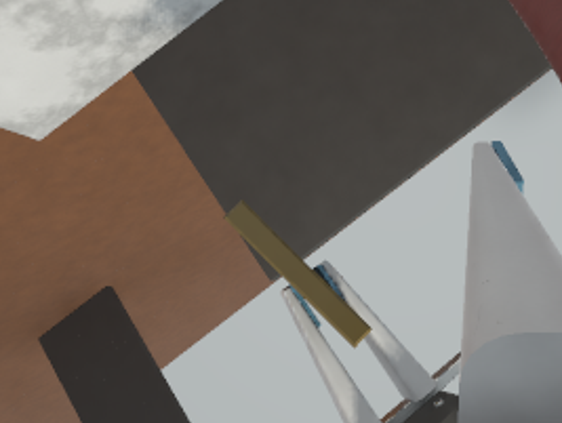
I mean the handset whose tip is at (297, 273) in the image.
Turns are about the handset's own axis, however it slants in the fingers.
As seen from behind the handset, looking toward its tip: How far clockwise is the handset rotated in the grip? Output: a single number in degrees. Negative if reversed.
+11
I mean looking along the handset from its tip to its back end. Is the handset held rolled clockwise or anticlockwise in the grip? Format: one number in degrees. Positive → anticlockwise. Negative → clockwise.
+11
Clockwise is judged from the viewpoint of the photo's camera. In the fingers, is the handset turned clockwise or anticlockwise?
Anticlockwise
